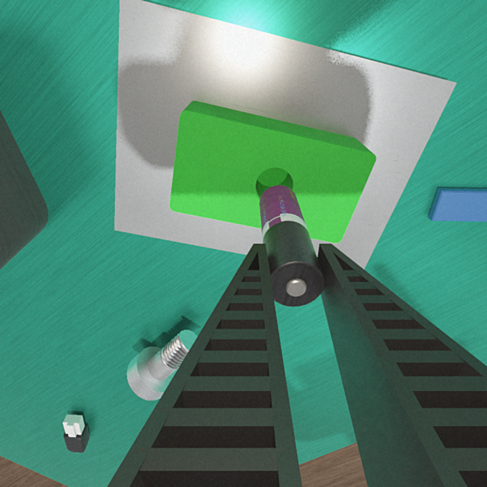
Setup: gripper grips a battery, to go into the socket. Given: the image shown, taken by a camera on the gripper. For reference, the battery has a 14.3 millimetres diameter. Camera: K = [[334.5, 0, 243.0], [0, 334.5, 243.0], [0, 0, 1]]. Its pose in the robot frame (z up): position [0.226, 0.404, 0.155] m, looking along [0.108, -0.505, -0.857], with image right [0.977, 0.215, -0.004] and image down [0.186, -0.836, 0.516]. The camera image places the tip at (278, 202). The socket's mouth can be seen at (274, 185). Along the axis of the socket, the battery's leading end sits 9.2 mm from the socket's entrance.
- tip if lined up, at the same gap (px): (276, 194)
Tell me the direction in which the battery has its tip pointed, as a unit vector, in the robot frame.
[0.00, 0.00, -1.00]
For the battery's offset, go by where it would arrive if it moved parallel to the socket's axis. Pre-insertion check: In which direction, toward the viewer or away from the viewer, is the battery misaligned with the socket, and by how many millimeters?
Away from the viewer, 3 mm
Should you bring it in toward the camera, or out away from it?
In toward the camera
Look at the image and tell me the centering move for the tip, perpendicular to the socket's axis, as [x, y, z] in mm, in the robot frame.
[-1.5, 2.9, 0.0]
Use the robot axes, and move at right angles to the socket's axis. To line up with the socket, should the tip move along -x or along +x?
-x
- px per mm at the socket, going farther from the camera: 2.4
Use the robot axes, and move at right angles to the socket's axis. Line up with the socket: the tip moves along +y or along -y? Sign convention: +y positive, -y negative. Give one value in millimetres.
3
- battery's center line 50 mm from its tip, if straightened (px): (295, 286)
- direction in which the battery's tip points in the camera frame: [0.00, -0.52, 0.86]
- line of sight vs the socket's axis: 22°
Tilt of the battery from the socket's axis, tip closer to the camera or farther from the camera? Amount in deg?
0°
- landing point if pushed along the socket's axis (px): (276, 193)
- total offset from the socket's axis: 3 mm
